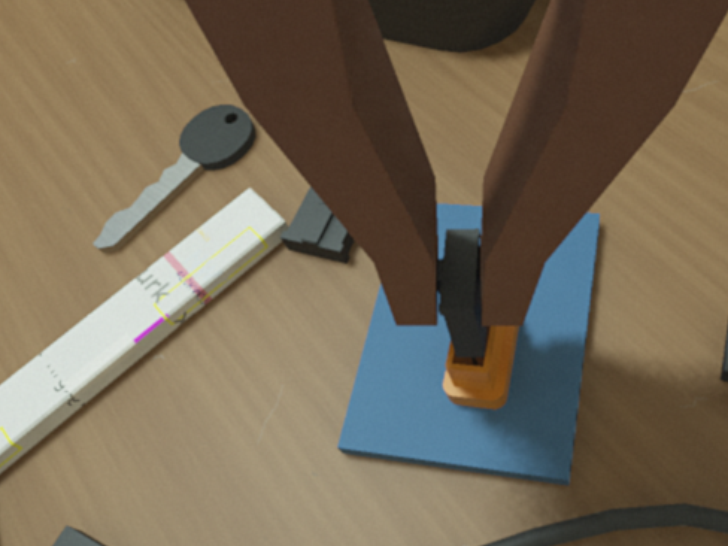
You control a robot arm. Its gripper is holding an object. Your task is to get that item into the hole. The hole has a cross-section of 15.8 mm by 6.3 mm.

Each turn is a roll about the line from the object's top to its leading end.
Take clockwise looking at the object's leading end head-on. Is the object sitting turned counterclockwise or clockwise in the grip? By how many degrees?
counterclockwise, 4°
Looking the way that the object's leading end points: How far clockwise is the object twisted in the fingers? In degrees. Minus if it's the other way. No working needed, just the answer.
4
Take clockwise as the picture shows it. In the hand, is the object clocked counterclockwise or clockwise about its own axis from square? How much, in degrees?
clockwise, 4°
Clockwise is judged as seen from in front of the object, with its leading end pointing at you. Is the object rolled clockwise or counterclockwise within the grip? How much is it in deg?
counterclockwise, 4°
